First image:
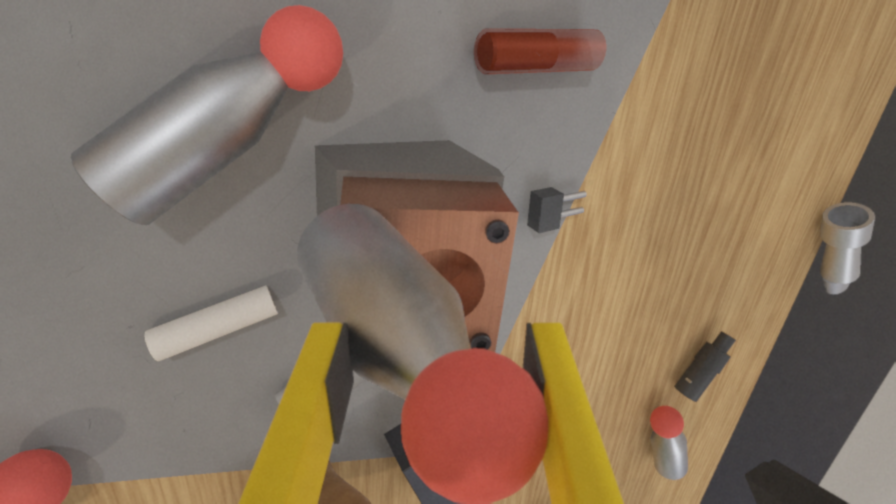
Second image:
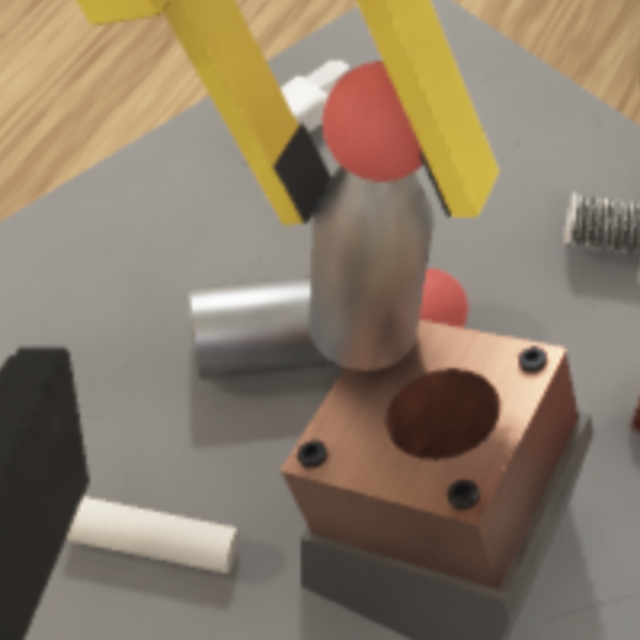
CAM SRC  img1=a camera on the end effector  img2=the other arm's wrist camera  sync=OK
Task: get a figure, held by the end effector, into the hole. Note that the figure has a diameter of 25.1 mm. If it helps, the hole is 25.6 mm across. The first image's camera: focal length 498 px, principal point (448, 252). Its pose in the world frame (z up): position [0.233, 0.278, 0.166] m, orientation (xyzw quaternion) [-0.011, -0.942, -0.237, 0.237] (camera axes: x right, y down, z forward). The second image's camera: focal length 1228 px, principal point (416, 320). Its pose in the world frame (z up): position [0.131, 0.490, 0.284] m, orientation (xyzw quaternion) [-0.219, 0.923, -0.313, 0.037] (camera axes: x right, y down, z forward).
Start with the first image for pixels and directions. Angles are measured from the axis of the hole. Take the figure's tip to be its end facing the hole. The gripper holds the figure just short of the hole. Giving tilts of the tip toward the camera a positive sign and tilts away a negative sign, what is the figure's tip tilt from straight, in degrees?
+2°

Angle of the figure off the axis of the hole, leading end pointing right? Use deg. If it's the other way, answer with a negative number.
-19

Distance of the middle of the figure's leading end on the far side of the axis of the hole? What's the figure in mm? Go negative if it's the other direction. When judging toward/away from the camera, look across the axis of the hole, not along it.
-18.6
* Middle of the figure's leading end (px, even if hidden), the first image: (346, 249)
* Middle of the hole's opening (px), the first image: (441, 288)
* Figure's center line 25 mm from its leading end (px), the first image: (381, 297)
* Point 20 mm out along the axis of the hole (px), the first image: (452, 330)
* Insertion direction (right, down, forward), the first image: [-0.15, -0.46, 0.88]
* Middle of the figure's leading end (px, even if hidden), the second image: (363, 327)
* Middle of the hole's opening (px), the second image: (442, 412)
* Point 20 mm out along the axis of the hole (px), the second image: (423, 351)
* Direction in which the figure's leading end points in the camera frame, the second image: [-0.09, 0.61, 0.79]
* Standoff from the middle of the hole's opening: 5.0 mm
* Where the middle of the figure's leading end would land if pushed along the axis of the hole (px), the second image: (368, 341)
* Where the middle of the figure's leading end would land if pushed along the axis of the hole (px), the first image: (347, 240)
